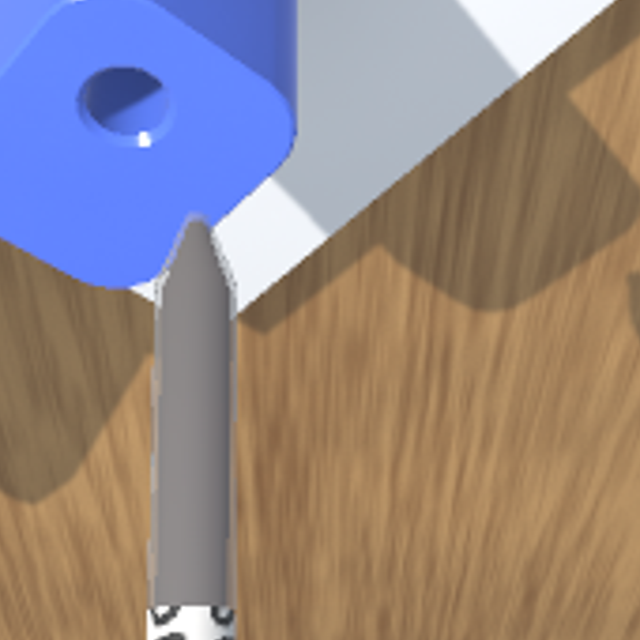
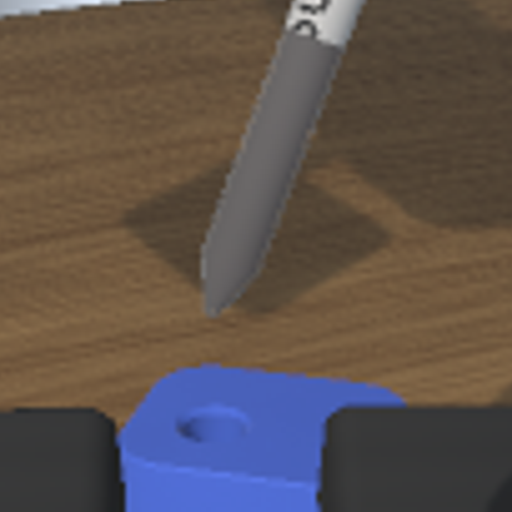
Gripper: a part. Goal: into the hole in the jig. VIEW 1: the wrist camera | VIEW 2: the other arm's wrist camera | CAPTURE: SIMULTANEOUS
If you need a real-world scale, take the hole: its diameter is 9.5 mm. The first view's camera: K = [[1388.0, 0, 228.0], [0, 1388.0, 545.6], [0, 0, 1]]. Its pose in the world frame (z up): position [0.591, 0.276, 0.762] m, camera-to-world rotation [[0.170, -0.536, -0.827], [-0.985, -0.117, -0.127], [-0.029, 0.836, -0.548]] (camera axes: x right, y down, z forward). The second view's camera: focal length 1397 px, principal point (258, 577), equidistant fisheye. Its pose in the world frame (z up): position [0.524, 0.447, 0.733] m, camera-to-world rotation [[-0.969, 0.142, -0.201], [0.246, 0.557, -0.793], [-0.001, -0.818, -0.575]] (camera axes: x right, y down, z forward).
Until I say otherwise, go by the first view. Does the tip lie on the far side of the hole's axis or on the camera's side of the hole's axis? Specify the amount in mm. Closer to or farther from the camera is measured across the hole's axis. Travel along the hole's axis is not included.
2.5 mm to the far side
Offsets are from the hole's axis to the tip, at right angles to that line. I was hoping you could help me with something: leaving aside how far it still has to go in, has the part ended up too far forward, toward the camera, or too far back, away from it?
back
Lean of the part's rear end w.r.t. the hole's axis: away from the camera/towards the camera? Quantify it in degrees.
22° away
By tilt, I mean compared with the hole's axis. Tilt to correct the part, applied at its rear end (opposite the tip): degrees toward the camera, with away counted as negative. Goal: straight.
22°
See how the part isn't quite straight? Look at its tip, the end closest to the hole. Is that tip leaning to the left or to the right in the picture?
Left
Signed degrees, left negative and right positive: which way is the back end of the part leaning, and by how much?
+3°
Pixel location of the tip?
(197, 216)
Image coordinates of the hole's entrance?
(126, 107)
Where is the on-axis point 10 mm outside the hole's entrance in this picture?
(120, 168)
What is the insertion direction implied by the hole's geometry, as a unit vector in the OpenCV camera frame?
[0.03, -0.84, 0.55]
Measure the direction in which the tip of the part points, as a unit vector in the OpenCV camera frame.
[0.01, -0.98, 0.19]
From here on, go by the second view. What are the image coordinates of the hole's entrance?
(213, 424)
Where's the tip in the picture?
(211, 314)
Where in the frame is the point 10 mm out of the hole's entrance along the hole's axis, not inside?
(212, 362)
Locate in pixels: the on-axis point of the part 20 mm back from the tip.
(258, 188)
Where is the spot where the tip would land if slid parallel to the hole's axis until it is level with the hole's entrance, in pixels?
(212, 395)
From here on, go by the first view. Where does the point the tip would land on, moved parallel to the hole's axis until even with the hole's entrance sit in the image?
(202, 133)
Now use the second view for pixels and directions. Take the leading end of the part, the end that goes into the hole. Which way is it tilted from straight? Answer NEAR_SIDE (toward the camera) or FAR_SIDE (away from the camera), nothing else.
NEAR_SIDE
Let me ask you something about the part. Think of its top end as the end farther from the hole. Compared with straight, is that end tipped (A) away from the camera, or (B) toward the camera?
A
